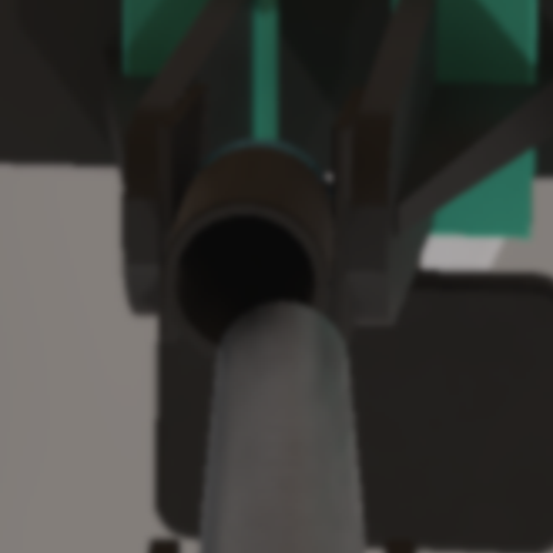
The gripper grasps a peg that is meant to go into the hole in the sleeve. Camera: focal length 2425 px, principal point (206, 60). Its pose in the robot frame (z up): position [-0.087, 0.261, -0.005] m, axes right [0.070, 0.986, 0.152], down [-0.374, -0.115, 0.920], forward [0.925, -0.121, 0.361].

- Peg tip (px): (282, 366)
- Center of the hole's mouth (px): (245, 283)
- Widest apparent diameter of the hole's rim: 142 px
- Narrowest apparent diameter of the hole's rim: 136 px
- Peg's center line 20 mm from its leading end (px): (282, 444)
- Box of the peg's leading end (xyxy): [217, 302, 347, 428]
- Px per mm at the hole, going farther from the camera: 11.3
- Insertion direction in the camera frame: [0.07, -0.16, 0.98]
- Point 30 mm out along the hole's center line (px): (223, 385)
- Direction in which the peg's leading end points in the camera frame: [0.03, -0.16, 0.99]
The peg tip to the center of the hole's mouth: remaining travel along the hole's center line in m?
Hard to tell from nearly end-on: about 0.000 to 0.020 m. A side view would help.
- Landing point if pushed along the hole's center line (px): (287, 328)
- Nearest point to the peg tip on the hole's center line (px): (237, 318)
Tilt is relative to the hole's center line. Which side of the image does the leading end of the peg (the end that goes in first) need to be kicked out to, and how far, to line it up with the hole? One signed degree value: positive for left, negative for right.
-2°
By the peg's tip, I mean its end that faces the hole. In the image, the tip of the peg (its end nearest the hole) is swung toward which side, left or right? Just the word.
left
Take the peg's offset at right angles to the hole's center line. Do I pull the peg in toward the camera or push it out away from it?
Pull it in toward the camera, 3 mm.
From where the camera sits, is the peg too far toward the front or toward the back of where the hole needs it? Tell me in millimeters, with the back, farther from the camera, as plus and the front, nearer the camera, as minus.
+3 mm
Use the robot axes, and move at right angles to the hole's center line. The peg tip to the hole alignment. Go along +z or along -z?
-z
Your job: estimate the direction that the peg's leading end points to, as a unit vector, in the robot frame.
[0.97, -0.07, 0.21]
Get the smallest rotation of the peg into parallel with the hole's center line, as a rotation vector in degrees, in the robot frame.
[0, 0, 2]
